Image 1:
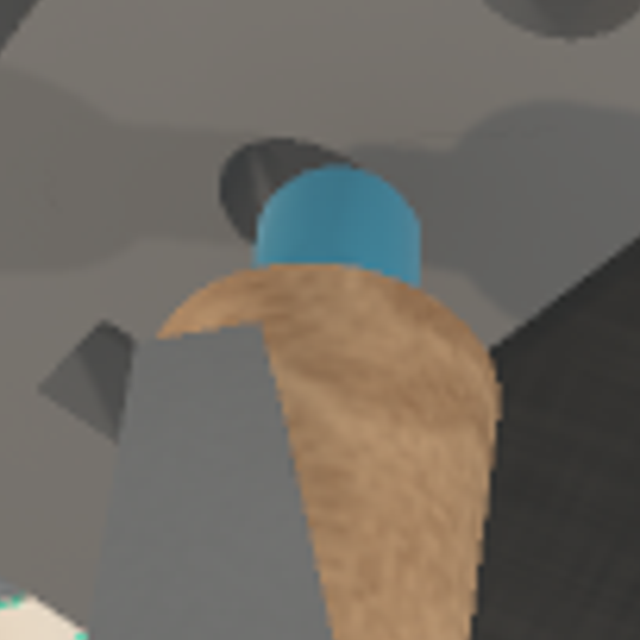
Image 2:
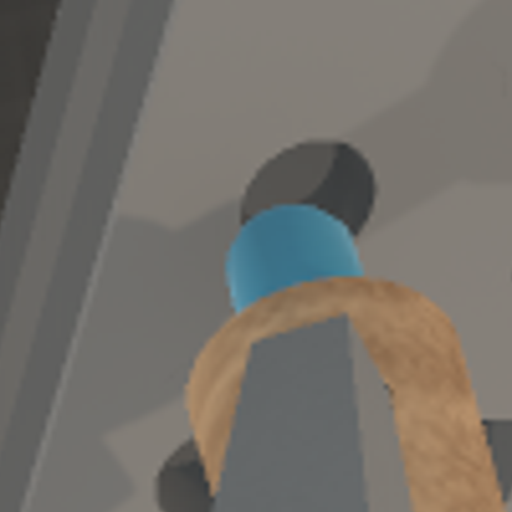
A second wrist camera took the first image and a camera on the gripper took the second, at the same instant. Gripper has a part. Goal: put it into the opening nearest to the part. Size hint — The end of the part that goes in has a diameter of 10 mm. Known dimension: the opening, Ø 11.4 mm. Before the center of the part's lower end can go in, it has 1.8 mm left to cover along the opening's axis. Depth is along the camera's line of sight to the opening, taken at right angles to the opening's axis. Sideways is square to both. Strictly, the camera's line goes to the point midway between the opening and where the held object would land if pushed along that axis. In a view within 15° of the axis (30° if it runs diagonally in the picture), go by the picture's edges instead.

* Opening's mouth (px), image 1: (303,206)
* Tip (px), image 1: (341,218)
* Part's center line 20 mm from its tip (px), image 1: (314,460)
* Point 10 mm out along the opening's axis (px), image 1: (255,317)
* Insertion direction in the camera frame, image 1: [0.36, -0.62, 0.70]
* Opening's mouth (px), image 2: (308,204)
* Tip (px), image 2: (286,247)
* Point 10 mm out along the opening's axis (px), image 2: (359,273)
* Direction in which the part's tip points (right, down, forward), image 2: [-0.17, -0.57, 0.81]
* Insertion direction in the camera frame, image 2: [-0.34, -0.45, 0.82]
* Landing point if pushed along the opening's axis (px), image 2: (278,234)
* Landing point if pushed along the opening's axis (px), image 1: (349,199)

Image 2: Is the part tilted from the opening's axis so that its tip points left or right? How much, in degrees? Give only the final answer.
Right, 12 deg

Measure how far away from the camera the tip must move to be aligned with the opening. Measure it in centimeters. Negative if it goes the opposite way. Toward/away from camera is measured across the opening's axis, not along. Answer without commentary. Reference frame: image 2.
-0.1

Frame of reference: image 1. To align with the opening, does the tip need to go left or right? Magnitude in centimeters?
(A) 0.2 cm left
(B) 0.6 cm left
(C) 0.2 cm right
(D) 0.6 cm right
A

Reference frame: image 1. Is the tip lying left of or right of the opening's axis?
Right

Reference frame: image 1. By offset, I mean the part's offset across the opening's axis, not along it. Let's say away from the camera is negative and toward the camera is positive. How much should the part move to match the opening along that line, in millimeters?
-2 mm

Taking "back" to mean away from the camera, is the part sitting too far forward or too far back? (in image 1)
too far forward
